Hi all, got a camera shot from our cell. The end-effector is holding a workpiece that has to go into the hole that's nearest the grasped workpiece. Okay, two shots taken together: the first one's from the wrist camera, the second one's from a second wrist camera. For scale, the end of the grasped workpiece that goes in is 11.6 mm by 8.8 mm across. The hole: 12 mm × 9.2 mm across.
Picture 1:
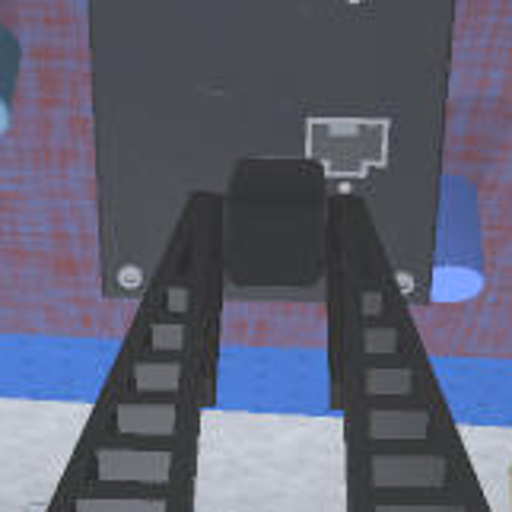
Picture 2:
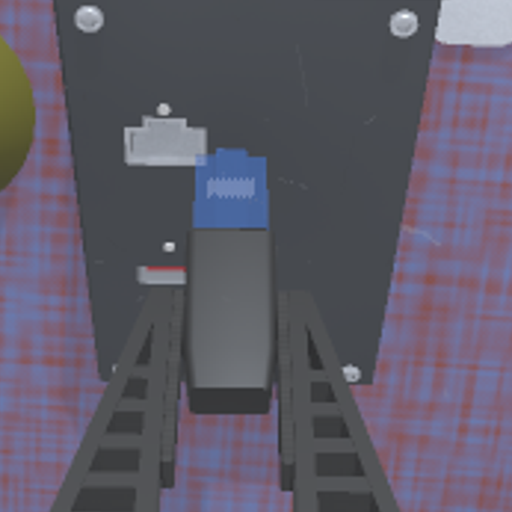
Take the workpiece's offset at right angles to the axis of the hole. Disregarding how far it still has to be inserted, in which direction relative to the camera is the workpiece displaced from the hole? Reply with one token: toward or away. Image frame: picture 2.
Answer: toward
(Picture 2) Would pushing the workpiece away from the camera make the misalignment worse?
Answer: No
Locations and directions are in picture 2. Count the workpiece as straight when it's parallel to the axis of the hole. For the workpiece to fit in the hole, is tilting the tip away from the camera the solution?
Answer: Yes
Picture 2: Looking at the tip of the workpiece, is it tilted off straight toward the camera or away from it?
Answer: Toward
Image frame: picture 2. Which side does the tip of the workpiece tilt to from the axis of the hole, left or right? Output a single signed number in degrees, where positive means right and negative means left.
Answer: -1
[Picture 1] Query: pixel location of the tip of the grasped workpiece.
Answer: (279, 175)
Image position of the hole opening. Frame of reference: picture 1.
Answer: (346, 141)
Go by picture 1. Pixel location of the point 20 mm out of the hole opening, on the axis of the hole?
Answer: (351, 196)
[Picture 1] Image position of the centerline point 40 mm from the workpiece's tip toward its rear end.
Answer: (274, 243)
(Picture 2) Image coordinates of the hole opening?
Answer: (165, 146)
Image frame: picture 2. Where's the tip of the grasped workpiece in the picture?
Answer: (230, 166)
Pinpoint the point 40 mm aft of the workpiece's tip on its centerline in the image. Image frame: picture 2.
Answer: (229, 393)
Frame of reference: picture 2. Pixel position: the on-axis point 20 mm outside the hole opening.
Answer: (159, 232)
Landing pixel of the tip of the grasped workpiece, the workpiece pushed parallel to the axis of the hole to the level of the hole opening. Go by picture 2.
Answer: (231, 134)
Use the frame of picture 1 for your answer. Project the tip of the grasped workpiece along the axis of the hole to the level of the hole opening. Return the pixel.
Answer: (280, 156)
